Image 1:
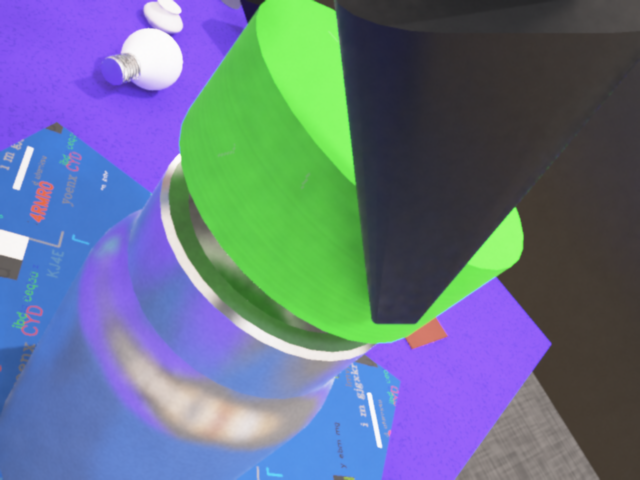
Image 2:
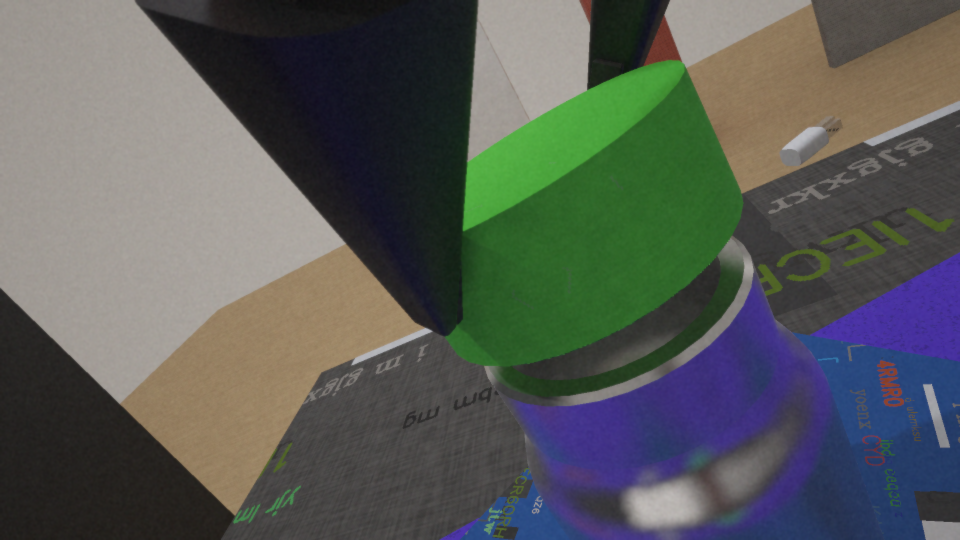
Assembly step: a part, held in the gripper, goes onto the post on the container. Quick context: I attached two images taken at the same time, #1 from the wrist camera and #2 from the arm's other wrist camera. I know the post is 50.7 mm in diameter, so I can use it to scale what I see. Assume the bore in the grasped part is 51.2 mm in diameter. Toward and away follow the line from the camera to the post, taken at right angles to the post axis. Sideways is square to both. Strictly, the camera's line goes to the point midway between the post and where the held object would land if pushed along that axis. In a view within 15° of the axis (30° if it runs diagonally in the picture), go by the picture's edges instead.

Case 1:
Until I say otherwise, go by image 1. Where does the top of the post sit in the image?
(291, 235)
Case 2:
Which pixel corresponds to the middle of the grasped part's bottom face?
(319, 205)
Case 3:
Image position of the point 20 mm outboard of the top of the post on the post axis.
(356, 163)
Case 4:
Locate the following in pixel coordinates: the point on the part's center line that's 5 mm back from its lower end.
(336, 187)
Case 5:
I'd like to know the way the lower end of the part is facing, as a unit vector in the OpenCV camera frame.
[-0.62, 0.57, 0.54]
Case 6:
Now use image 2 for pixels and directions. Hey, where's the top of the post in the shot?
(601, 298)
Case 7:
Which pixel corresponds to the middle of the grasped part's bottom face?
(580, 259)
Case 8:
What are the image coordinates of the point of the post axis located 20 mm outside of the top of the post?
(553, 206)
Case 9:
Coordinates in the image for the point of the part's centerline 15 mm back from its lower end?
(539, 187)
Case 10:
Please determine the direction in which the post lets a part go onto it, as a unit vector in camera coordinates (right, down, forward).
[0.49, 0.80, 0.35]
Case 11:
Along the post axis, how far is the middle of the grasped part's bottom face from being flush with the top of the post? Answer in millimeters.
9.0 mm
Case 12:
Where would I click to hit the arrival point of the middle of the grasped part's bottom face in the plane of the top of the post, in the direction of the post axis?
(601, 298)
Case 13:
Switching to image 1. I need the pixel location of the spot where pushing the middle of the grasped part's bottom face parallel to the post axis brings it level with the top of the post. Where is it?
(292, 235)
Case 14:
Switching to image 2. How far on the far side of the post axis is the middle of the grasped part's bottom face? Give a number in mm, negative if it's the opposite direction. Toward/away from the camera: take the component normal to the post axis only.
0.0
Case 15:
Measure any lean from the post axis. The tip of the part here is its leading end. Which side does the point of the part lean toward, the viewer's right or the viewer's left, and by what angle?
The viewer's right, 2°
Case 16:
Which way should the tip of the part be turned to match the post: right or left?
Left
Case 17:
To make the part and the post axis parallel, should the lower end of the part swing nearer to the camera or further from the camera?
Further
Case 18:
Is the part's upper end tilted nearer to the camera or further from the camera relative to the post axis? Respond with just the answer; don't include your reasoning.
Further
